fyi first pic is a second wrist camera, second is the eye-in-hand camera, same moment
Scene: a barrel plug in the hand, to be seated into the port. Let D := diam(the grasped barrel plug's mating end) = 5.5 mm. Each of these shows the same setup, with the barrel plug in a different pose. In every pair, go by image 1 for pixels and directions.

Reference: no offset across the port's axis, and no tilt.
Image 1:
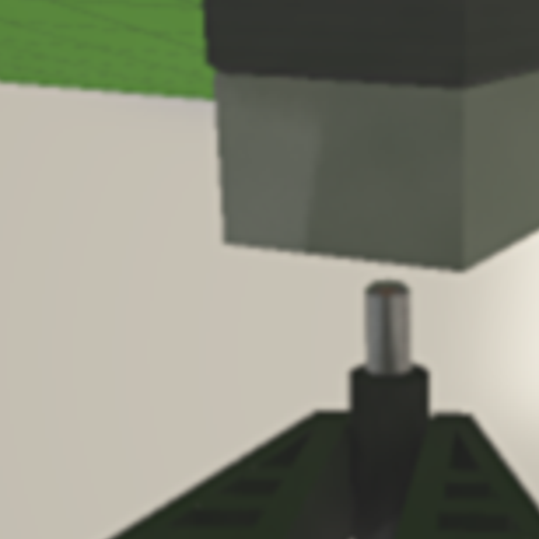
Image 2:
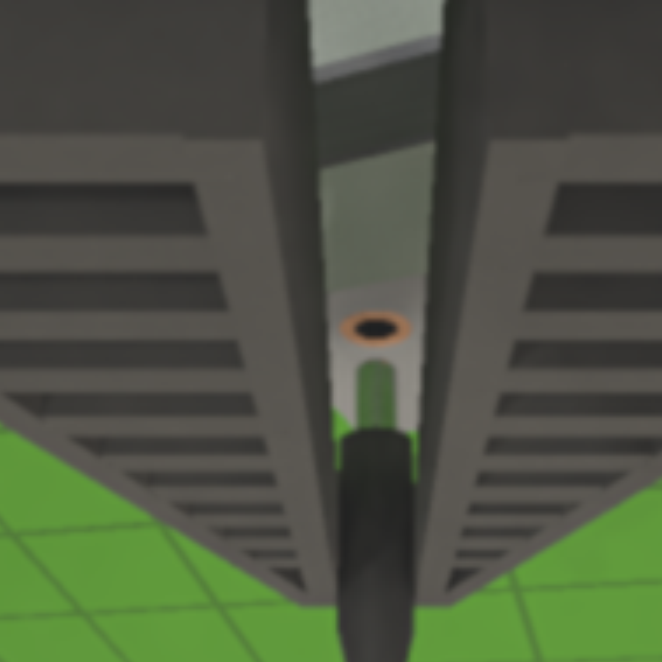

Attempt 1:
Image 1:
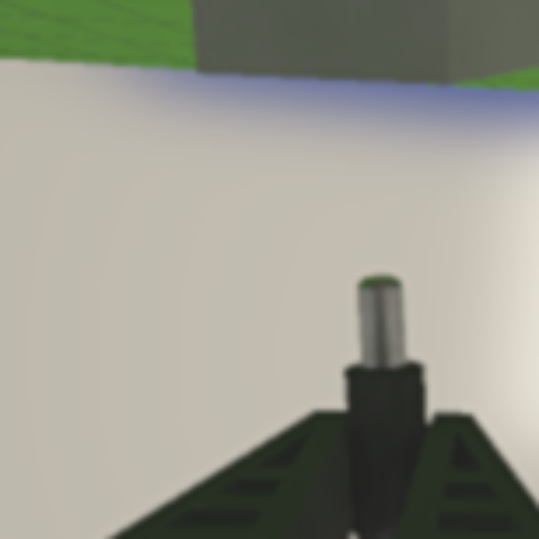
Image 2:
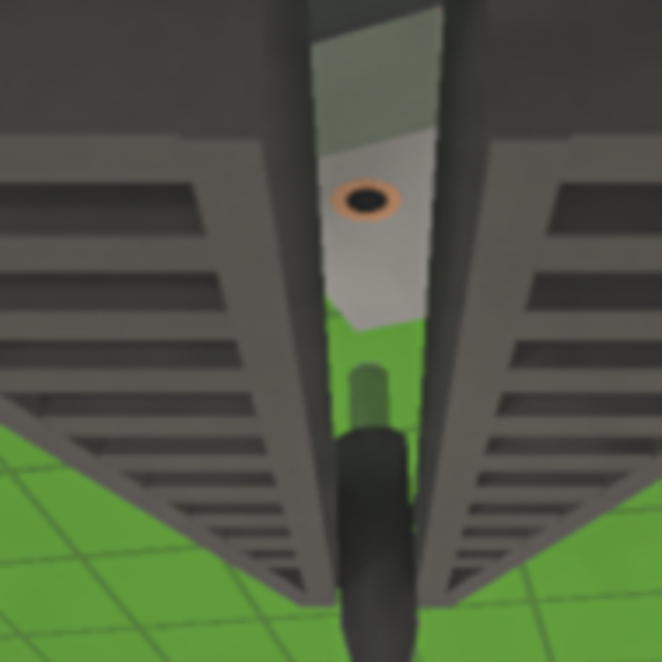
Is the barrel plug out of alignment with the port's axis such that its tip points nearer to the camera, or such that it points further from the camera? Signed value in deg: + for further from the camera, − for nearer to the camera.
3.0
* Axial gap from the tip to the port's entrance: 24.0 mm

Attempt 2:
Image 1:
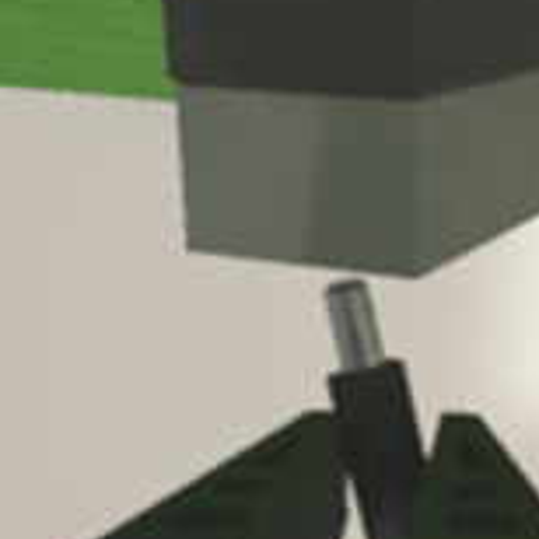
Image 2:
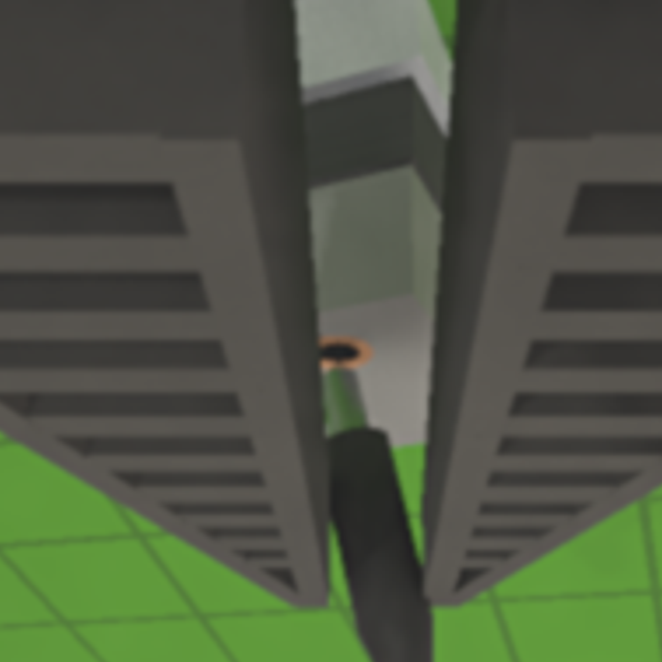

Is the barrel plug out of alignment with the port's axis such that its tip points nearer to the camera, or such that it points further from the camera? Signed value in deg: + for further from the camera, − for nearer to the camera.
5.9
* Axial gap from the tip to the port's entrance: 4.0 mm

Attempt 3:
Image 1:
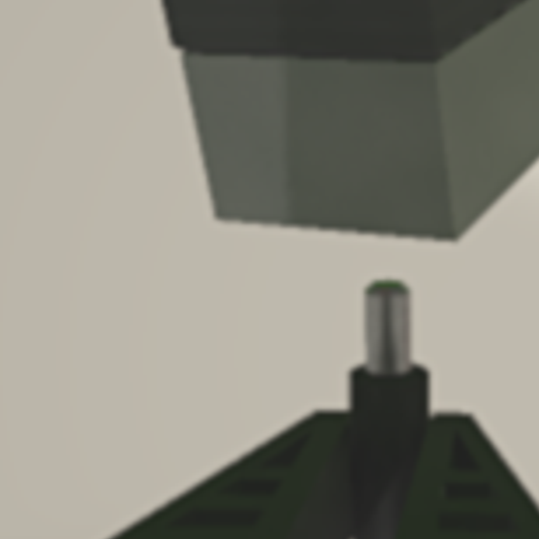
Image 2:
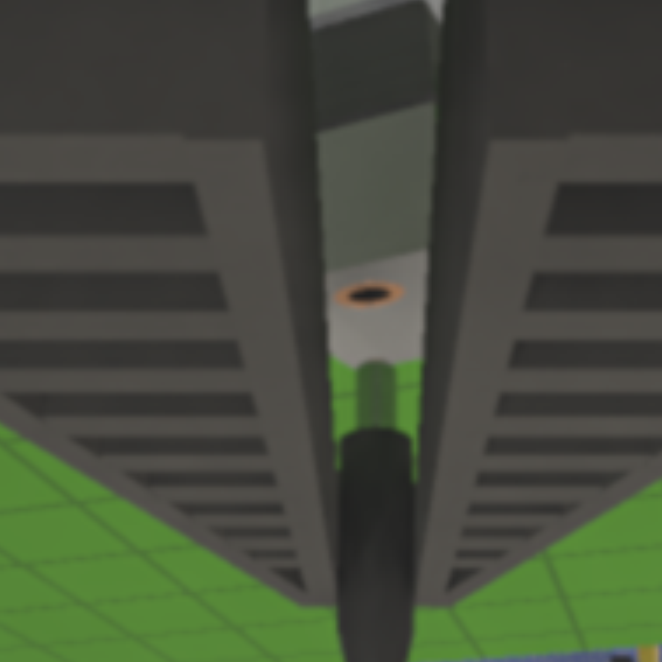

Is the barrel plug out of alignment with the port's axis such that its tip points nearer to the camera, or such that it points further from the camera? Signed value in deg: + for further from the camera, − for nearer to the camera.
9.9
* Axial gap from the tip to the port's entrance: 10.4 mm

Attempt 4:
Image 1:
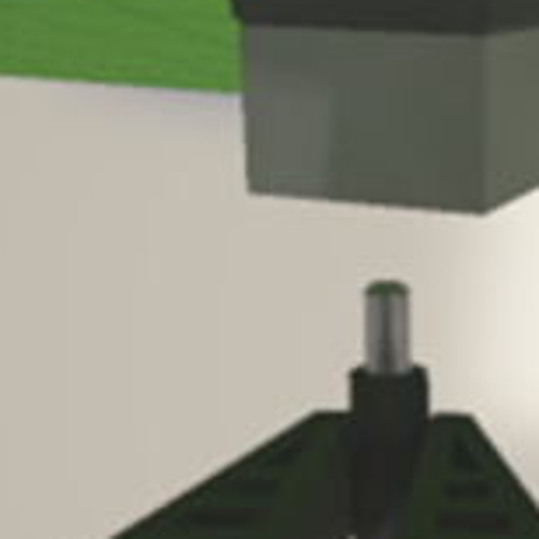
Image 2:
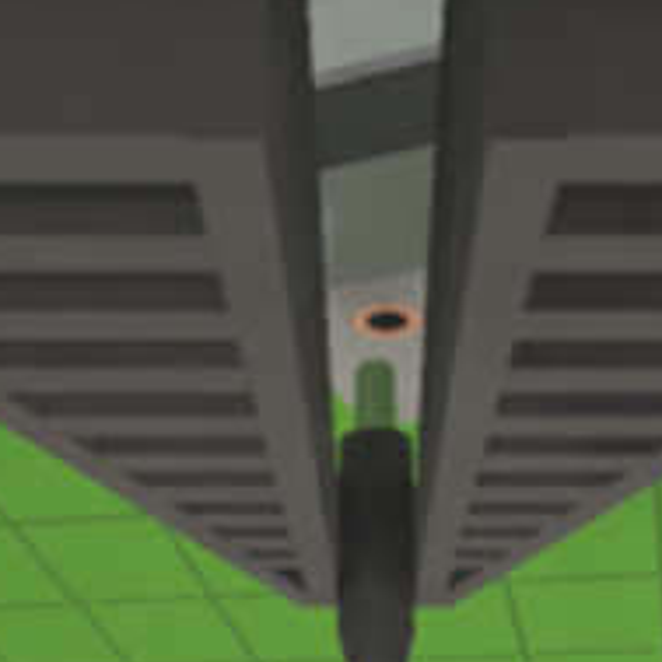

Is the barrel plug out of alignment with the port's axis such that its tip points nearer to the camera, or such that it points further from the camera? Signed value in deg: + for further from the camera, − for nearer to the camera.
-0.2
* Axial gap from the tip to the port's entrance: 10.0 mm
